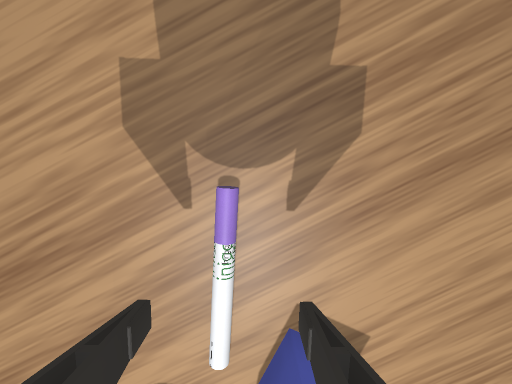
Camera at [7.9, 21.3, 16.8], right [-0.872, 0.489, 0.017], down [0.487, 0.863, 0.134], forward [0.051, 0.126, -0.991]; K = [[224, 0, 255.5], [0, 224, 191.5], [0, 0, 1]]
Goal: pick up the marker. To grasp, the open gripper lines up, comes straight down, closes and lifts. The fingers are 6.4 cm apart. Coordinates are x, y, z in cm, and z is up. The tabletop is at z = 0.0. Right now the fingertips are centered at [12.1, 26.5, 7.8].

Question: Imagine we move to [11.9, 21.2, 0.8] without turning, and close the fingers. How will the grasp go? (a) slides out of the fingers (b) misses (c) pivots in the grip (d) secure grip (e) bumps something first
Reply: d

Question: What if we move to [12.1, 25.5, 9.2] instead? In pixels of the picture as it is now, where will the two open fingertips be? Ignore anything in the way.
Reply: [121, 317] and [294, 319]

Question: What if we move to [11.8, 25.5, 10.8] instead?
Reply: [97, 351] and [314, 353]
